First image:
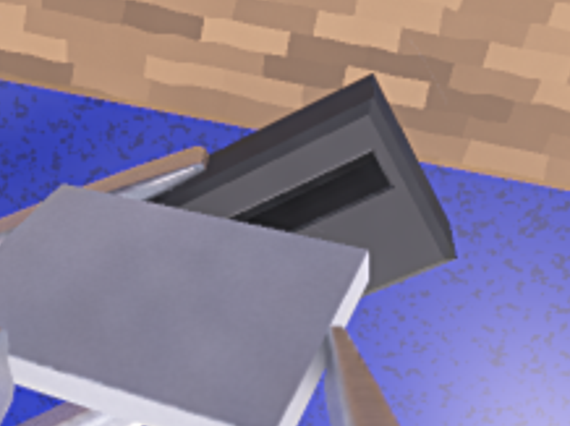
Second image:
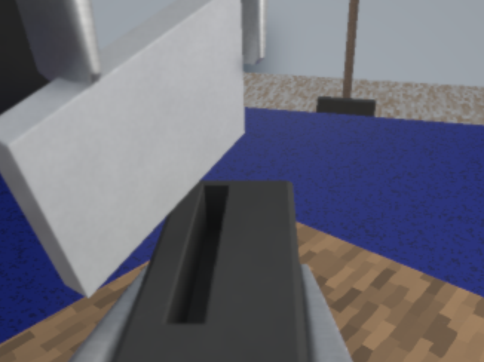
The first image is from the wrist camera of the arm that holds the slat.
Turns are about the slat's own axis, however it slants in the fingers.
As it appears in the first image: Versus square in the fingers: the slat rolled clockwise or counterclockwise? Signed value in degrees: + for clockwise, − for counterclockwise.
-3.6
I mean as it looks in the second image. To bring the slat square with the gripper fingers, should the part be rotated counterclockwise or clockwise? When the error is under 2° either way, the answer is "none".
Clockwise
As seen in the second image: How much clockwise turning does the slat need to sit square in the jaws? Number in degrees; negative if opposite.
3.6
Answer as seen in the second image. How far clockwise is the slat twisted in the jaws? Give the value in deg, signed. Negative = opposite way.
-3.6
